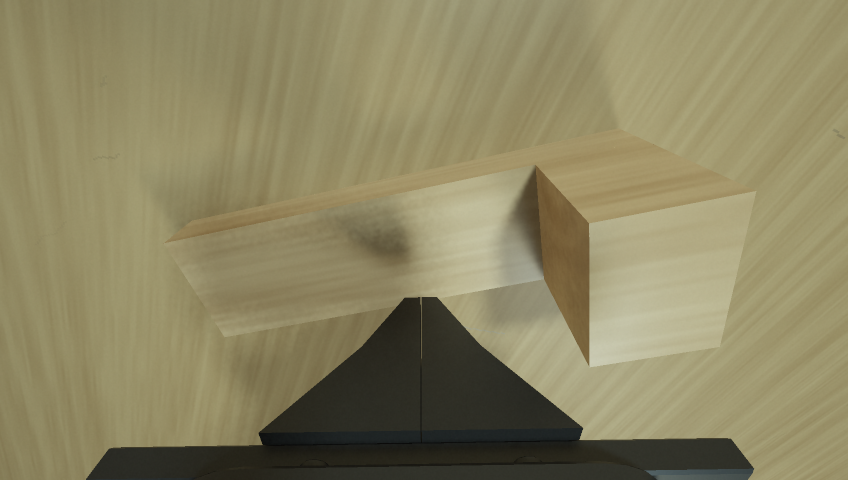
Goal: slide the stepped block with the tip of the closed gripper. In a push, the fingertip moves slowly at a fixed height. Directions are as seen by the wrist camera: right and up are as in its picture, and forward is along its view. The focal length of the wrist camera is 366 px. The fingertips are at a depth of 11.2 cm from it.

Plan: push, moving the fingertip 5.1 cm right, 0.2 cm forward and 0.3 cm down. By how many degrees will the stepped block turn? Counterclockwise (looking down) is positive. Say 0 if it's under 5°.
0
